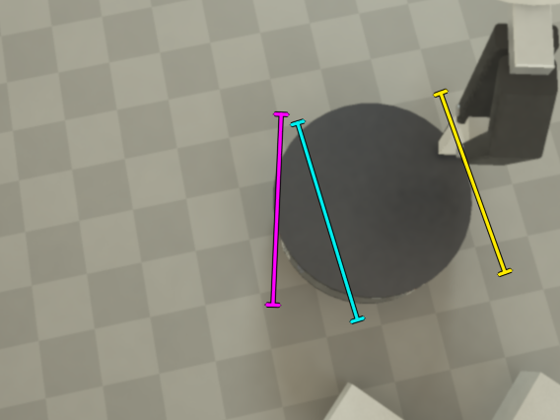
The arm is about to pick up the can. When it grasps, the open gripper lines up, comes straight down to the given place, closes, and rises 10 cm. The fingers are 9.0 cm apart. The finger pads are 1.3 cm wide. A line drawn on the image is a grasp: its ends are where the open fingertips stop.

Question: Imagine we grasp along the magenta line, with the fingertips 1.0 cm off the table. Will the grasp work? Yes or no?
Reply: No
